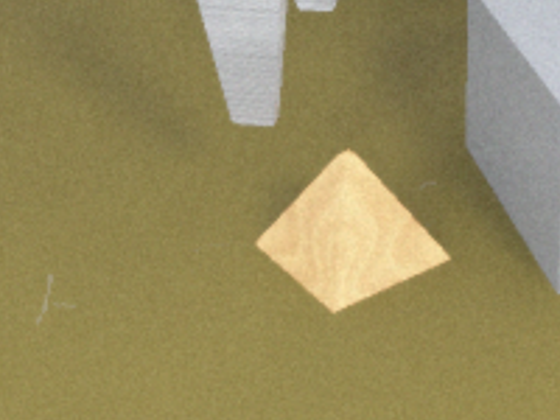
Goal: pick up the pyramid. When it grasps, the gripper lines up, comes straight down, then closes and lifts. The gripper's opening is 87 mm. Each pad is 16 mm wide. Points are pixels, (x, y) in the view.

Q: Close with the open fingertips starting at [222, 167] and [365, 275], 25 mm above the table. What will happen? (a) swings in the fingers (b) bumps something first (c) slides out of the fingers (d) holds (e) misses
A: e
